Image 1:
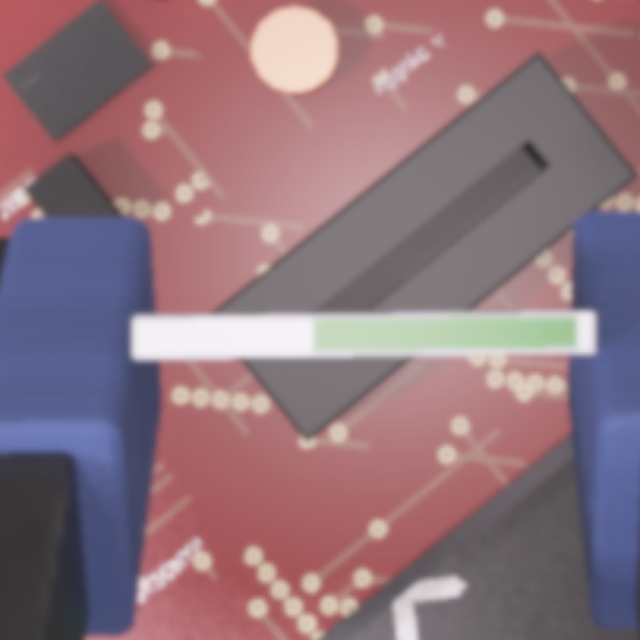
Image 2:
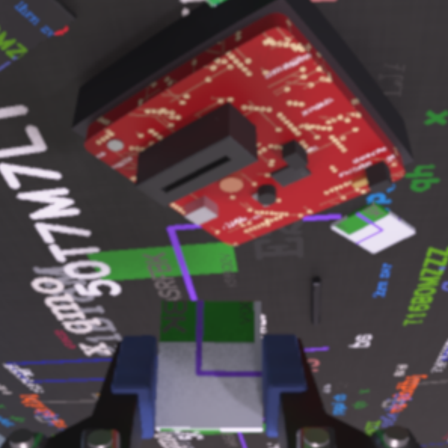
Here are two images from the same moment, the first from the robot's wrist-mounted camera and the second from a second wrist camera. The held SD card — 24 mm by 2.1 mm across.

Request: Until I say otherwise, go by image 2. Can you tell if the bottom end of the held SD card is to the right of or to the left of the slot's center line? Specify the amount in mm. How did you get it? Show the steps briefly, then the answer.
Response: Leading end at (211, 302), slot at (194, 174)
Gap along the axis ≈ 43.9 mm
Pushed straight in, it lands at (210, 162)
Its miss has a component of 15.9 px to the right
Scale that way ≈ 3.52 px/mm
Offset = 15.9 / 3.52 = 4.5 mm
=> 4.5 mm right
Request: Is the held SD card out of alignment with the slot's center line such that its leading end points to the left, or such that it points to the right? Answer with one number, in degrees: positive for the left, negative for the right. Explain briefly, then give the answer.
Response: Leading end at (211, 302)
30 mm back along its center line: (208, 421)
If it were straight, that would be at (212, 421)
The difference has a component of 3.1 px to the left
At about 4.44 px/mm, that's 3.1 / 4.44 = 0.7 mm
Its rear end leans asin(0.7 / 30) = 1° that way, so its leading end points to the right
=> -1
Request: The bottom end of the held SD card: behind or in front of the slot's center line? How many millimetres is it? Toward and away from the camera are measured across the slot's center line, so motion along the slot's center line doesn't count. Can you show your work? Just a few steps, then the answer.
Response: Leading end at (211, 302), slot at (194, 174)
Gap along the axis ≈ 43.9 mm
Pushed straight in, it lands at (210, 162)
Its miss has a component of 12.5 px toward the viewer
Scale that way ≈ 2.21 px/mm
Offset = 12.5 / 2.21 = 5.7 mm
=> 5.7 mm in front
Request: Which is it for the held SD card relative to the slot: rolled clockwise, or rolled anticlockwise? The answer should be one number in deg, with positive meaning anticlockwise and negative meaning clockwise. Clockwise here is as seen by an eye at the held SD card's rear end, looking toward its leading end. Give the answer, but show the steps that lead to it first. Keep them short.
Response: Across its leading end, its midline runs from (162, 301) to (260, 302)
Matched to the slot, that would run from (174, 314) to (251, 288)
So it's rolled about 38° clockwise
=> -38
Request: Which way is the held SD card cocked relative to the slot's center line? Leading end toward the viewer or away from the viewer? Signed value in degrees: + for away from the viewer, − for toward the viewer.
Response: -1
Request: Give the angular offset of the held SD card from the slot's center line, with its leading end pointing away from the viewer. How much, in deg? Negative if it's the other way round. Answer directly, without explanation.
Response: -1
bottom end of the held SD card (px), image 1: (359, 328)
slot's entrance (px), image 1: (423, 246)
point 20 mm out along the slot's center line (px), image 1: (426, 244)
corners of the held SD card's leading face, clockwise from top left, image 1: (173, 315), (544, 310), (544, 342), (173, 347)
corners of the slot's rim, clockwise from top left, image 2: (159, 189), (226, 154), (232, 160), (166, 193)
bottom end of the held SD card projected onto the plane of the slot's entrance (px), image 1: (367, 313)
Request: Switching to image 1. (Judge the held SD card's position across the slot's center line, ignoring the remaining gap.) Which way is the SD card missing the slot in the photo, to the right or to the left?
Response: It's missing it to the left.
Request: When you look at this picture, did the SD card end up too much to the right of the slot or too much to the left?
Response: left
